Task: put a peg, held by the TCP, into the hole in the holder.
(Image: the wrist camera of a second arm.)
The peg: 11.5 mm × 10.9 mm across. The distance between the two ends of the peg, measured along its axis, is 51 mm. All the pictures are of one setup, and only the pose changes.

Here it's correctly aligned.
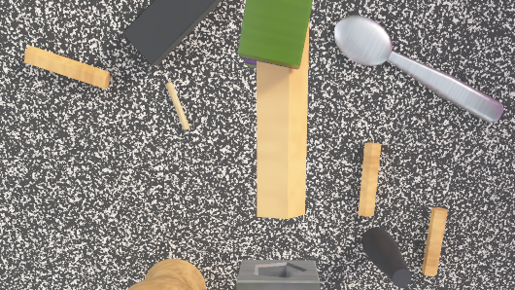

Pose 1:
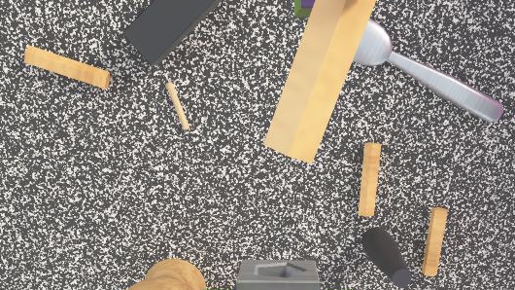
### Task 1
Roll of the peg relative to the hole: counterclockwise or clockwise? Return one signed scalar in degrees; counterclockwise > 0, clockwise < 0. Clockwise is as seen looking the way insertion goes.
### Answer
-20
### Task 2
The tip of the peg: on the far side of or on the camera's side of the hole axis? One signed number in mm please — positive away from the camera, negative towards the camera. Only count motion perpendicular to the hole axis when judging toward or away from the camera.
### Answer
0.0
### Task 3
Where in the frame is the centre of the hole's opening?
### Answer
x=278, y=269

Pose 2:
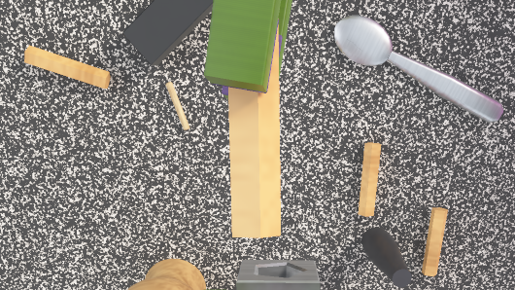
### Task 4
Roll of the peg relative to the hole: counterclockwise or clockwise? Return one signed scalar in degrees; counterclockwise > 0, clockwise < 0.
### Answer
-4
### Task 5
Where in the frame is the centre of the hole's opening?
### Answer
x=278, y=269

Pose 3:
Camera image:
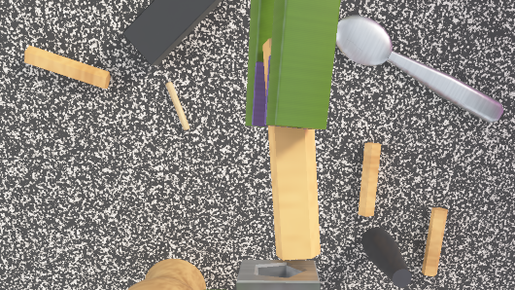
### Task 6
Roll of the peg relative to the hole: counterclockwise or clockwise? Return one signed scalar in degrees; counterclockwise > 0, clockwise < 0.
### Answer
13
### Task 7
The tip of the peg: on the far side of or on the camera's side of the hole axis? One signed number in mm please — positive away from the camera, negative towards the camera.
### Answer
10.2
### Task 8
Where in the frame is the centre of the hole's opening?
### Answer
x=278, y=269

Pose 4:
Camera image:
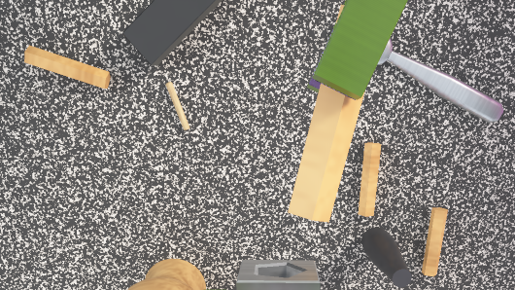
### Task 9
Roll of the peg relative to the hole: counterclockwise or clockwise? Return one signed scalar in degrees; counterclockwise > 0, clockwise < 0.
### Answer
-10
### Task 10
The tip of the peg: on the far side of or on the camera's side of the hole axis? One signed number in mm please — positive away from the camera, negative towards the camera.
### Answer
18.4
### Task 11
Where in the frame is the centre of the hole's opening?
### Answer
x=278, y=269

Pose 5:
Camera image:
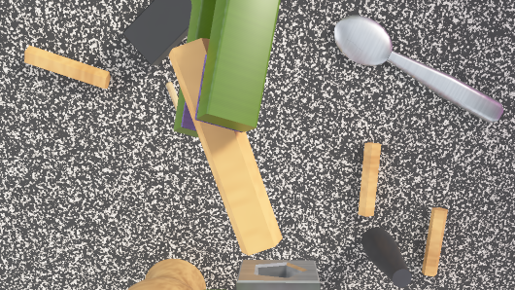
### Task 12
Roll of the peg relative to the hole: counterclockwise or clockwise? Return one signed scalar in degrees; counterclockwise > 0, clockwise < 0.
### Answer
19
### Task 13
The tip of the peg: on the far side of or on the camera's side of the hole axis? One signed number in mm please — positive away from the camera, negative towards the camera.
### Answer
14.0
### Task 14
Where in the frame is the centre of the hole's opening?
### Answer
x=278, y=269

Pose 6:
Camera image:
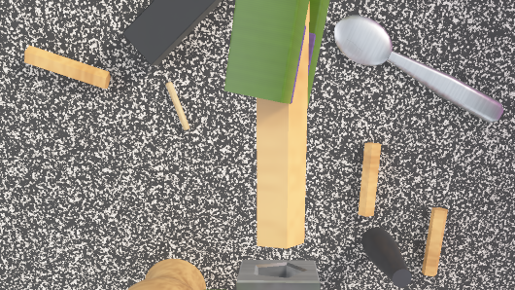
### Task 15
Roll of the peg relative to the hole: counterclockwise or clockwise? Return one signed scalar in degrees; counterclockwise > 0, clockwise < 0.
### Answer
0
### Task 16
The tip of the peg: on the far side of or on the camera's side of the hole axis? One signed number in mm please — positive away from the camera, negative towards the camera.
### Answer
0.0
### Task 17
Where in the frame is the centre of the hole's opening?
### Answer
x=278, y=269

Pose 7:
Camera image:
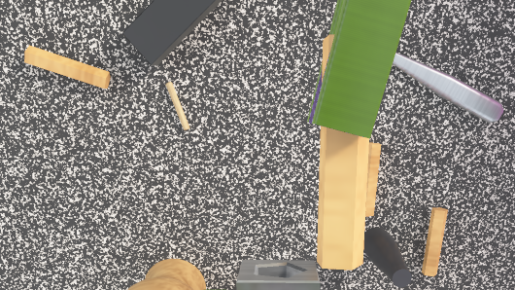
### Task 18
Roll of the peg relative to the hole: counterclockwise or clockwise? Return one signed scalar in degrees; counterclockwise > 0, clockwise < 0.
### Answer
6
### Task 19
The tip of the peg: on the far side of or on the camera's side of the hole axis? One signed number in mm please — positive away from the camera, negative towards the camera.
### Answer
4.7
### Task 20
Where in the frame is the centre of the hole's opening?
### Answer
x=278, y=269
